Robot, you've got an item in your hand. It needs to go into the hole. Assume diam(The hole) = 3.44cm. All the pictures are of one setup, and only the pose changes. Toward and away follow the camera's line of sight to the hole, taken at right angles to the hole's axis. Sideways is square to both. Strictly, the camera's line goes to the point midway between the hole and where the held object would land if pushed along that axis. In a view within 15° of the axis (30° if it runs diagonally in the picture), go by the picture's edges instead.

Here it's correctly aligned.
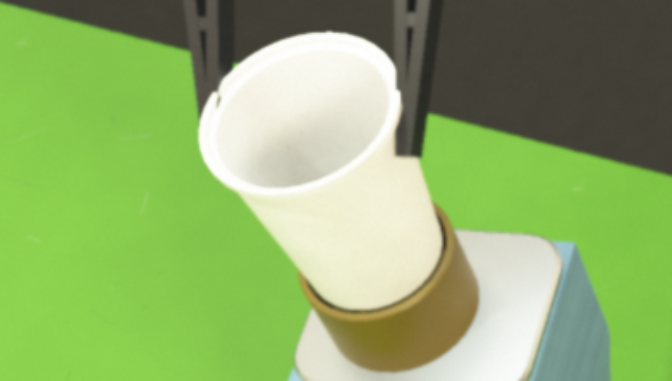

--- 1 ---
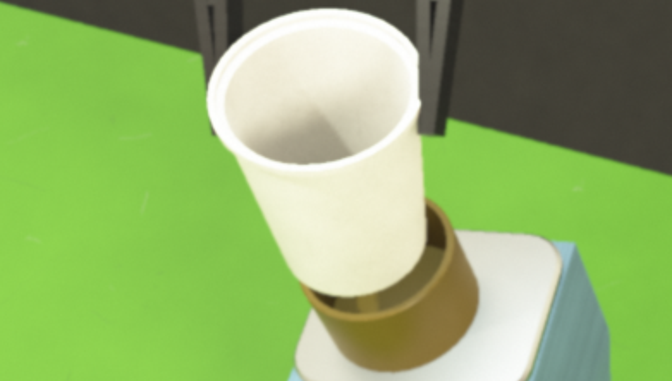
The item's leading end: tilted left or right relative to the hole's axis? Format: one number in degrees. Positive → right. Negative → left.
-9

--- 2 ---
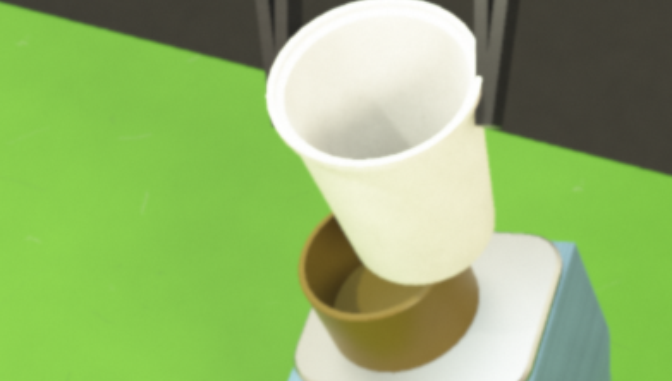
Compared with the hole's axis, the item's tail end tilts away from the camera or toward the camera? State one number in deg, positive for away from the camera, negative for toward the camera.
-4
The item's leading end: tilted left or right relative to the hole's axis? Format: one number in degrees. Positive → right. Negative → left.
-5

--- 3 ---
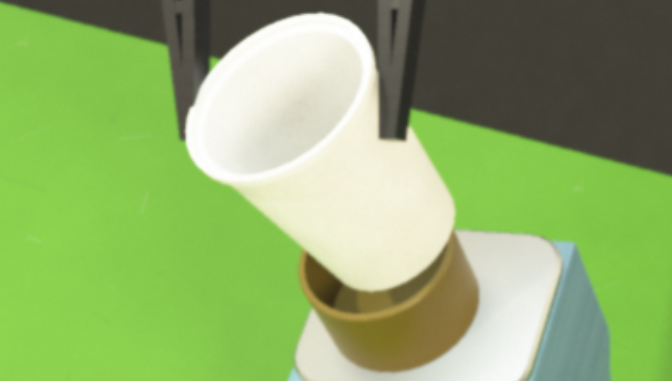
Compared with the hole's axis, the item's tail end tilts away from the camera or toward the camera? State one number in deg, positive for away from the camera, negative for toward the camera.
5
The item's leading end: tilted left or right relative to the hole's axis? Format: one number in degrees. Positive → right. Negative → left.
9

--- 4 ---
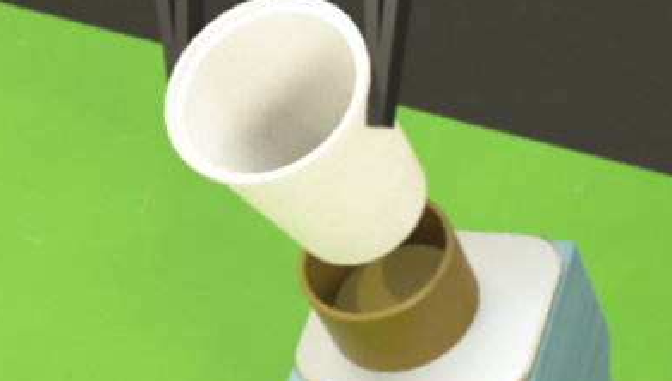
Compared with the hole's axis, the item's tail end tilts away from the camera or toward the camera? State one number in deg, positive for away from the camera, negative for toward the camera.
-8
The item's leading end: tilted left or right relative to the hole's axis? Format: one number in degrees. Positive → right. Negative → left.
7

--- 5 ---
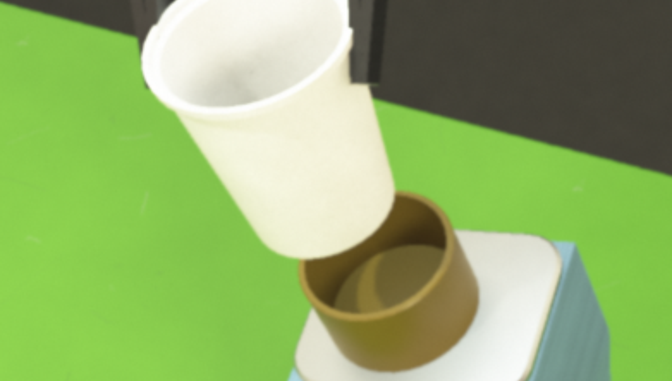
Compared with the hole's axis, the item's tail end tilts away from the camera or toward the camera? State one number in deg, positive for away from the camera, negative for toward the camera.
3
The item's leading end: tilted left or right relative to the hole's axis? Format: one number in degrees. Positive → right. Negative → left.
-3

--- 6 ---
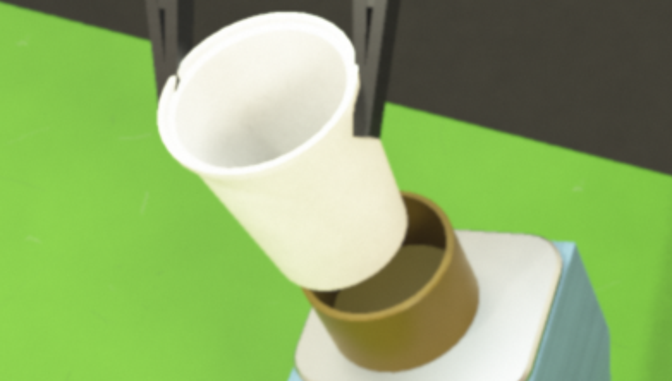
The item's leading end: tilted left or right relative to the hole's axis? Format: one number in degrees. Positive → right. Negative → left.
1

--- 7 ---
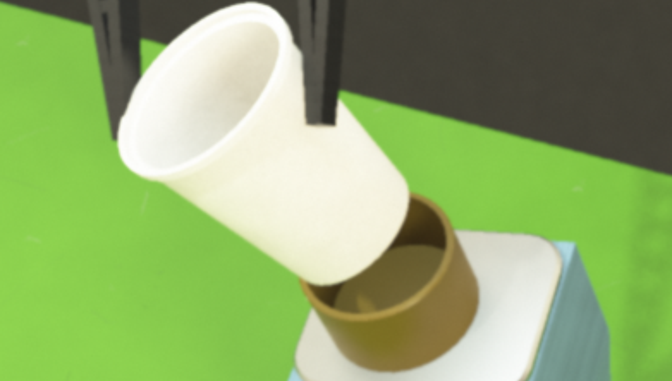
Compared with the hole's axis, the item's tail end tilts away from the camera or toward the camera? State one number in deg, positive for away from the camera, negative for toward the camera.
11
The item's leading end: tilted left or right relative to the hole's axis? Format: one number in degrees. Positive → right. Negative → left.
16
